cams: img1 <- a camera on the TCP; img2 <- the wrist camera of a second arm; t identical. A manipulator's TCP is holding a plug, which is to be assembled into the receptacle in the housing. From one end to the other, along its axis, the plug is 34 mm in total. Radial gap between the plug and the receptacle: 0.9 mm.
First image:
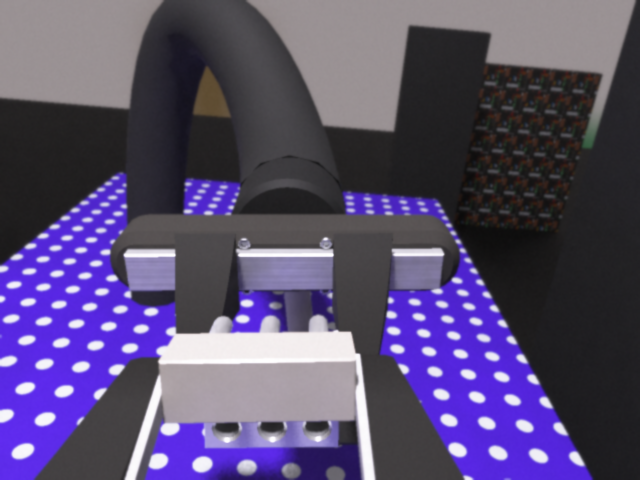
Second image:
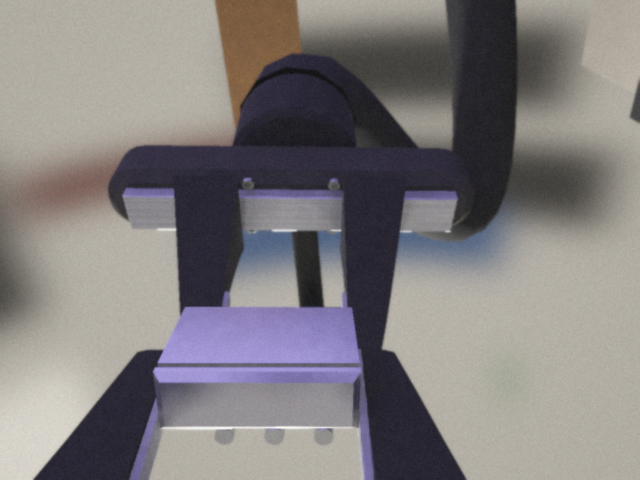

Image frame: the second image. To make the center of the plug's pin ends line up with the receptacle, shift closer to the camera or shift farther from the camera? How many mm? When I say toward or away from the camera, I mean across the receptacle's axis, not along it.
29.0 mm closer
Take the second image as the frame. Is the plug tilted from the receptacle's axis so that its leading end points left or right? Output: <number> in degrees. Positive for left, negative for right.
0
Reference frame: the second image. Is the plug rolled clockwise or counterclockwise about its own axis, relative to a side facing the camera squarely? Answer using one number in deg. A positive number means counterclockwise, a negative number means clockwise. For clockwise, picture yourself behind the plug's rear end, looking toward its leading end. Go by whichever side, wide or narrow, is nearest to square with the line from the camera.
-6
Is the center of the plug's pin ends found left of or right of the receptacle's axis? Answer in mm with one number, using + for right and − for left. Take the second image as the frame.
4.1
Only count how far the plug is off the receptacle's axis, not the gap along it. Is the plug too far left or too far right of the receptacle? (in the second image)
right
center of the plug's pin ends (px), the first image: [270, 324]
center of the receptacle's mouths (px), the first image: [272, 428]
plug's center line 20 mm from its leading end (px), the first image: [264, 359]
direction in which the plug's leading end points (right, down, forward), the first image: [-0.02, -0.22, 0.98]
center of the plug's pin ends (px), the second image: [273, 437]
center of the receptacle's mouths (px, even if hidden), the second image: [269, 330]
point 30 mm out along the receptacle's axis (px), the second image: [278, 275]
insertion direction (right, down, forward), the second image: [0.01, 0.35, -0.94]
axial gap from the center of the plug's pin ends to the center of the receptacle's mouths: 0.2 mm
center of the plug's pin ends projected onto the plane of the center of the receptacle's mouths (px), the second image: [273, 437]
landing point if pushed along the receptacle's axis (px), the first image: [271, 324]
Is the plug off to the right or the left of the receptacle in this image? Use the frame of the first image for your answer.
The left
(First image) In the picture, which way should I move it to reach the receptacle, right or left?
right
